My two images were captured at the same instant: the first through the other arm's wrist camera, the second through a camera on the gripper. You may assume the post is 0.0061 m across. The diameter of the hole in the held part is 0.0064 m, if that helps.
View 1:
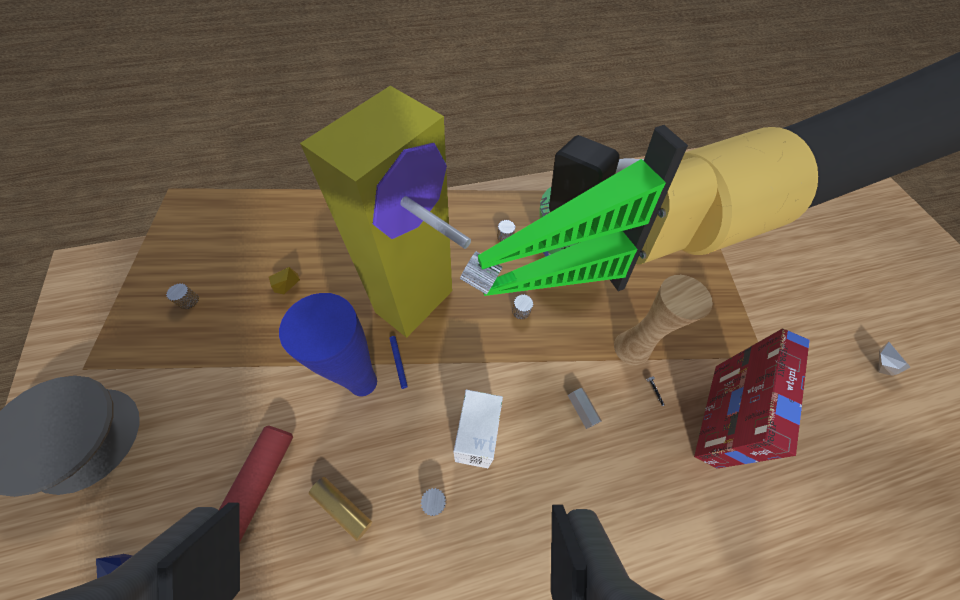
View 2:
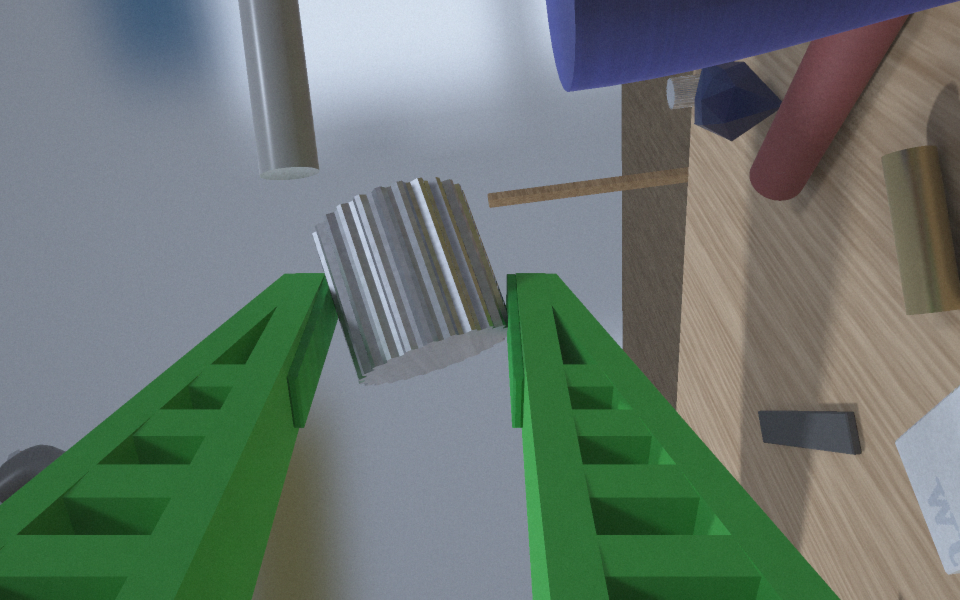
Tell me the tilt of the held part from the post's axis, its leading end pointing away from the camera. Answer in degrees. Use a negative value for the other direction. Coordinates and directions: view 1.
-16.3
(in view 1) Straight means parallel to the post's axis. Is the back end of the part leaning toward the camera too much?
No
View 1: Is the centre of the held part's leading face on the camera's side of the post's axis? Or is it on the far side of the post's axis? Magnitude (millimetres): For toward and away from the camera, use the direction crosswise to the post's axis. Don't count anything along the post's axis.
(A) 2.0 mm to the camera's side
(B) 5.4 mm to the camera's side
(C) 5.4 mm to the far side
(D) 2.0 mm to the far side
C
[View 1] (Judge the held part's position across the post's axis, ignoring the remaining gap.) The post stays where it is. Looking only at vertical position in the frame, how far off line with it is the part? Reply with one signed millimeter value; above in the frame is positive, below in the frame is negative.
-9.2 mm
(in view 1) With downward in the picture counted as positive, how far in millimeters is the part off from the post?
+9.2 mm
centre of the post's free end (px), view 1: (467, 243)
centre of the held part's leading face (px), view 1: (468, 265)
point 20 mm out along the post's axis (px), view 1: (497, 264)
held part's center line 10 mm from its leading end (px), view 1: (483, 274)
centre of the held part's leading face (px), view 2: (389, 216)
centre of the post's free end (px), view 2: (289, 173)
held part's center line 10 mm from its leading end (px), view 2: (417, 298)
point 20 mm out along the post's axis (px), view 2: (313, 364)
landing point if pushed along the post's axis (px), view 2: (383, 172)
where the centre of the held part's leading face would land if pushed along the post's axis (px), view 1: (461, 260)
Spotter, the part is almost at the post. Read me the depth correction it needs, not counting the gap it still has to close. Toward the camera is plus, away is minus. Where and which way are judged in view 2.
+3.9 mm
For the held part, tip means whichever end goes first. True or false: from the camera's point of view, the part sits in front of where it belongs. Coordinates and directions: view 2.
False
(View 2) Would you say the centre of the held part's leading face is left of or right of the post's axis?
right
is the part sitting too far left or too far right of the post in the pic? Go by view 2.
too far right
